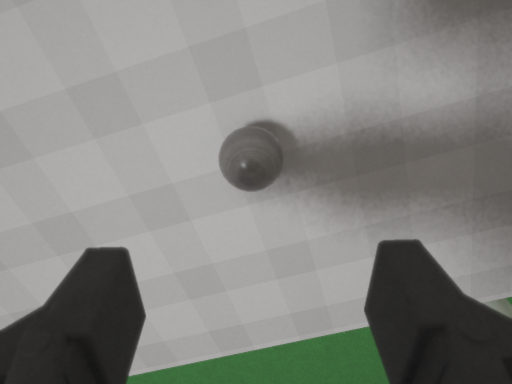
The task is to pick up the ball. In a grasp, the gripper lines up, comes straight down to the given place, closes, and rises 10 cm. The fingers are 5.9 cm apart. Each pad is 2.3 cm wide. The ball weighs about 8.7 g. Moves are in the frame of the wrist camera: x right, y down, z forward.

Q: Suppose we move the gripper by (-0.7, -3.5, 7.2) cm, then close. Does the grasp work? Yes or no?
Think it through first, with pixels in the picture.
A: Open fingertips: (176, 165) and (305, 162)
Their height above the table: 1.7 cm
Way in: clear.
The fingers overlap it by 1.3 cm from their tips.
Width at the pads: 2.9 cm
Once gripped, the pads press on it about 10° from head-on.
Weight: about 8.7 g
Center of mass: (251, 159), 0.1 cm horizontally from the middle of where it's gripped
The pads can hold that.
Answer: Yes

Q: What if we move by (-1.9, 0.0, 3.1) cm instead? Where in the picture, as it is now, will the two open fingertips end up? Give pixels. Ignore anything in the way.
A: (113, 260) and (285, 256)

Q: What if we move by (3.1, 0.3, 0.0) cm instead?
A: (260, 296) and (491, 290)

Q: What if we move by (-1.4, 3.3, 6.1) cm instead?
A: (152, 324) and (290, 320)

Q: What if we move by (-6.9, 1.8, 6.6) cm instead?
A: (32, 286) and (165, 282)

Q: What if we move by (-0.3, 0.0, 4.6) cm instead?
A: (171, 253) and (324, 249)

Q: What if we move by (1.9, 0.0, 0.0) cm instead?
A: (212, 284) and (443, 278)

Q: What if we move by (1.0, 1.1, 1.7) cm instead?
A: (191, 306) and (385, 301)

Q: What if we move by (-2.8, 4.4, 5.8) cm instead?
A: (119, 352) and (259, 348)
